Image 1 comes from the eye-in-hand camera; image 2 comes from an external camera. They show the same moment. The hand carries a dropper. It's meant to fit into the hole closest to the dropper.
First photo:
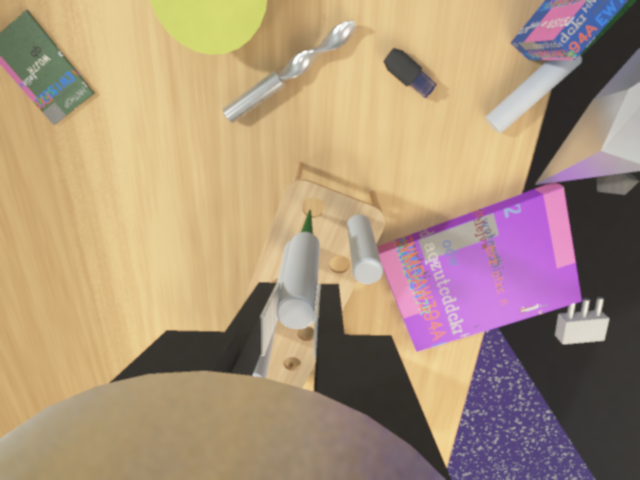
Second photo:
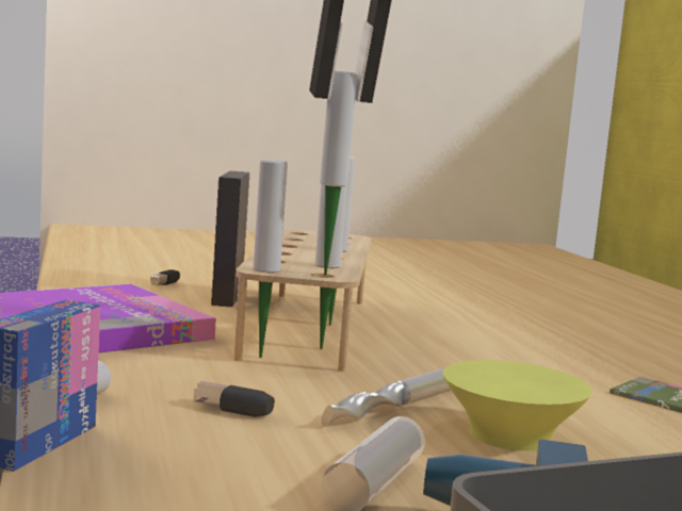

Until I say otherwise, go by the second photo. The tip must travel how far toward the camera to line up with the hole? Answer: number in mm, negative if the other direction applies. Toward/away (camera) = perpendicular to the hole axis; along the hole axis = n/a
2.8

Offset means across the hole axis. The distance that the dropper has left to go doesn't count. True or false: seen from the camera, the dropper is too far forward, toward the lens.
False

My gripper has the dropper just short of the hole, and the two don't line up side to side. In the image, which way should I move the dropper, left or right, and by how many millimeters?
Left, 1.5 mm

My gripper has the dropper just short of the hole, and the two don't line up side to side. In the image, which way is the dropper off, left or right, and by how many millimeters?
Right, 1.5 mm

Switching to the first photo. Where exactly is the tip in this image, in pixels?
(309, 211)

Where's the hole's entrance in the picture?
(313, 207)

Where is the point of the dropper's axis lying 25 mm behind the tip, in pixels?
(308, 225)

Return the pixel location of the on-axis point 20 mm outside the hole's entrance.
(312, 218)

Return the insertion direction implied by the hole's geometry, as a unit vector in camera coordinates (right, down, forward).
[0.01, -0.43, 0.90]

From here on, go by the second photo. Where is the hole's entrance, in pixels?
(322, 275)

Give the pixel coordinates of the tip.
(325, 274)

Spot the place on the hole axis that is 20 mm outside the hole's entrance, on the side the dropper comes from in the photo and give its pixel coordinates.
(325, 242)

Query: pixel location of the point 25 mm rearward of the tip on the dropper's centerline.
(329, 233)

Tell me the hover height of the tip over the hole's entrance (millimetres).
0.2

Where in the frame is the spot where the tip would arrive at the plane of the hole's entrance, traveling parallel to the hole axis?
(325, 274)

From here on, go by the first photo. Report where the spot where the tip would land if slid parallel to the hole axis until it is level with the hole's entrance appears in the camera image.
(309, 210)

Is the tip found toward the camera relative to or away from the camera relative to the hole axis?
away
